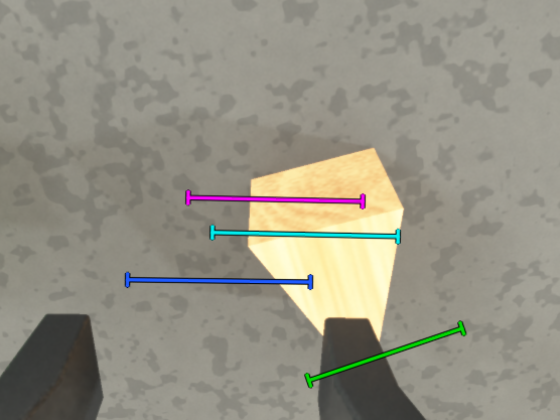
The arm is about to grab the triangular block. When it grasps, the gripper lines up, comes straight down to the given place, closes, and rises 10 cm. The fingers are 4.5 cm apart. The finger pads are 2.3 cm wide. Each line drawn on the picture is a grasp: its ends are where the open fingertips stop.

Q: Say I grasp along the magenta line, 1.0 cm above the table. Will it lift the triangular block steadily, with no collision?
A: No
